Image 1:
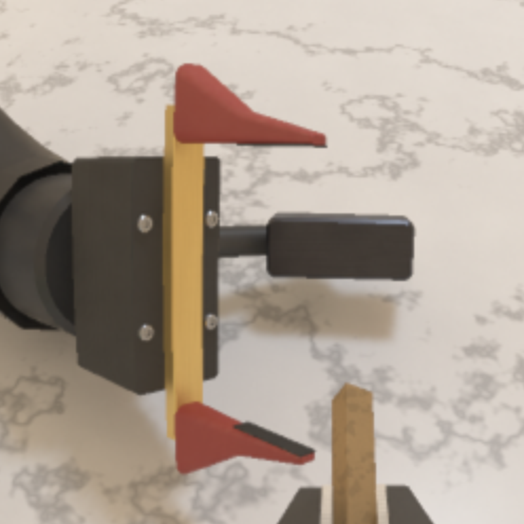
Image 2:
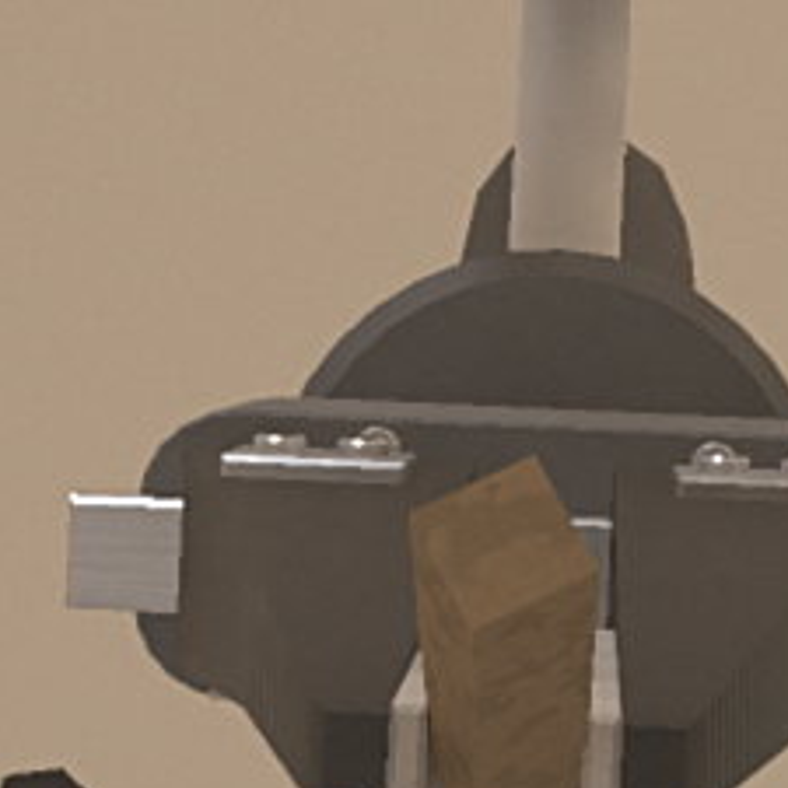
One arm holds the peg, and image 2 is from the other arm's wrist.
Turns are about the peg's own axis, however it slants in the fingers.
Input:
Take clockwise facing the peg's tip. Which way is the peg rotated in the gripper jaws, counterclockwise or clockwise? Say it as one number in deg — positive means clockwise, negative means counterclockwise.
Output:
-30

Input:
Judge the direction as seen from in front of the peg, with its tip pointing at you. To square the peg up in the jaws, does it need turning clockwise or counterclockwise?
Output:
clockwise
